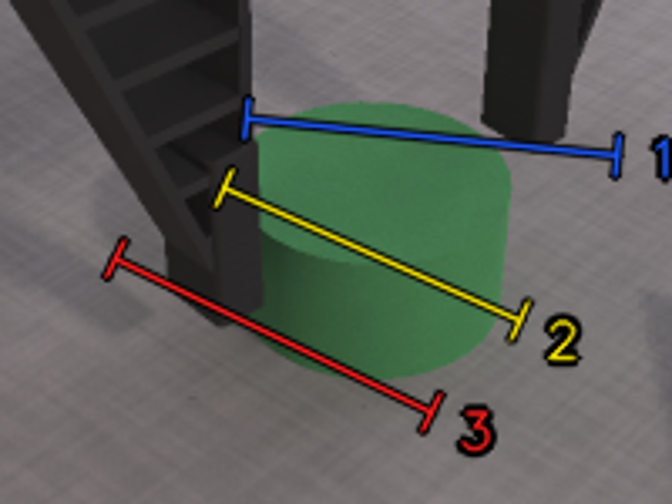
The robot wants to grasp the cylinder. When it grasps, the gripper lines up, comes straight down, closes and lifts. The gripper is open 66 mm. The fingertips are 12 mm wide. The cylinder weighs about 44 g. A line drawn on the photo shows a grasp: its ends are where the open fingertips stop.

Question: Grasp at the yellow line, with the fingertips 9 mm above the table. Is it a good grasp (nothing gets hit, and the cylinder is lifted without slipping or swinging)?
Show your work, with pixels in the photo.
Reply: Open fingertips: (224, 187) and (519, 320)
Way in: clear.
The fingers overlap it by 17 mm from their tips.
Width at the pads: 48 mm
Once gripped, the pads press on it head-on.
Weight: about 44 g
Center of mass: (372, 236), 0 mm horizontally from the middle of where it's gripped
The pads can hold that.
Answer: Yes.
